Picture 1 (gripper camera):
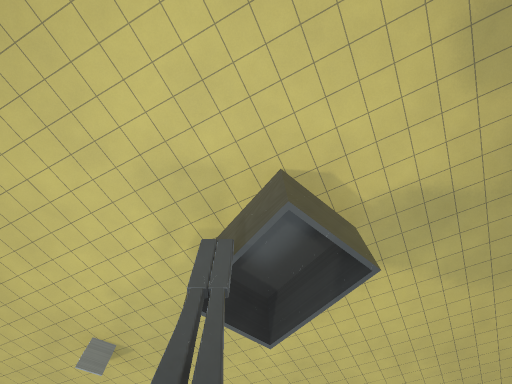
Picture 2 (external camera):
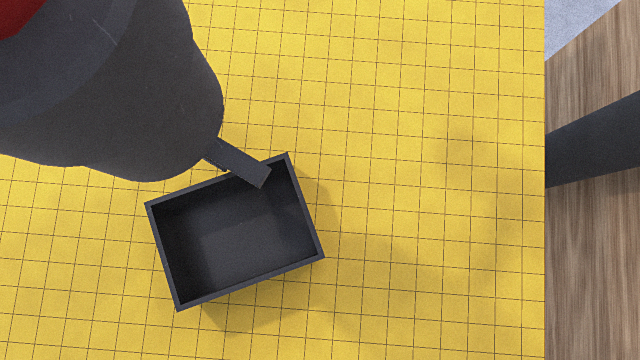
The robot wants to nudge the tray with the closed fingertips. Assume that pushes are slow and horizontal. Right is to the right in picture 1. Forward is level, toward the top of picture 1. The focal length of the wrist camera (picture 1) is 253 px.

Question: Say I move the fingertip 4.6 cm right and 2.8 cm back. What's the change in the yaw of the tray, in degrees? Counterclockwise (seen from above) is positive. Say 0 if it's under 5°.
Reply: -25

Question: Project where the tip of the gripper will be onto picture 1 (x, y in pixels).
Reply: [288, 275]

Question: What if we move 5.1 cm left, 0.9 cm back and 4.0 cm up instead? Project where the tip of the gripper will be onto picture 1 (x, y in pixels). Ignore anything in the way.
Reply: [108, 308]

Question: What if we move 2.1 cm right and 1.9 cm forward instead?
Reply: [250, 218]

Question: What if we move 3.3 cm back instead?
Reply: [221, 281]

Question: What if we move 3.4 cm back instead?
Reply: [221, 282]

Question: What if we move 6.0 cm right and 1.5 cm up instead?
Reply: [318, 260]

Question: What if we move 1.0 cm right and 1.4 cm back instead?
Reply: [234, 260]
